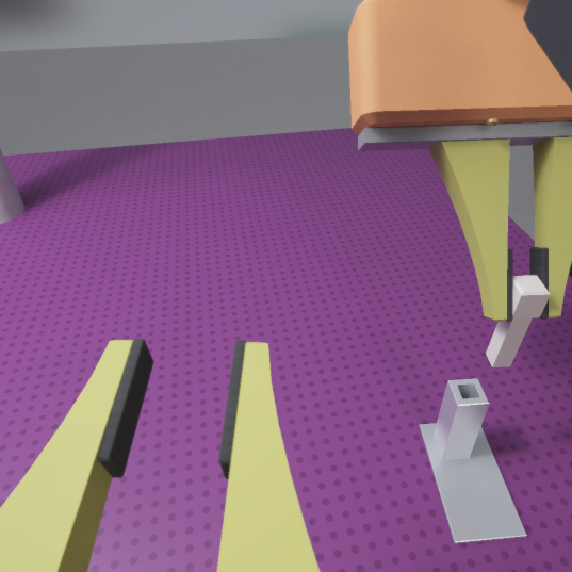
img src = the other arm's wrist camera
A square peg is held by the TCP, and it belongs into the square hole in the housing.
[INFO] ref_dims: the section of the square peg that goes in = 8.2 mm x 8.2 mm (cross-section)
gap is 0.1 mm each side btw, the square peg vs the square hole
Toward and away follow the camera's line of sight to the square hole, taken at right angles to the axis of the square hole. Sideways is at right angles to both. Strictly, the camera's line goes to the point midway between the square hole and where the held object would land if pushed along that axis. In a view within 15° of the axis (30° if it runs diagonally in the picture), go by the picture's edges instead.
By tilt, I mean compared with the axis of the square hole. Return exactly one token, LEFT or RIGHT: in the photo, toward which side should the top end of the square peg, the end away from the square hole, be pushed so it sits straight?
LEFT
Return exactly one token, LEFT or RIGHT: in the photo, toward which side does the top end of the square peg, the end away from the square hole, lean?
RIGHT
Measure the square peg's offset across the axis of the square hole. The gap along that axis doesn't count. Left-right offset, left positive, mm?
-7.7 mm
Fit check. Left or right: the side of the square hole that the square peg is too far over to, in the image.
Right
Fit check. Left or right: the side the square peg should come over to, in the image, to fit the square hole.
Left
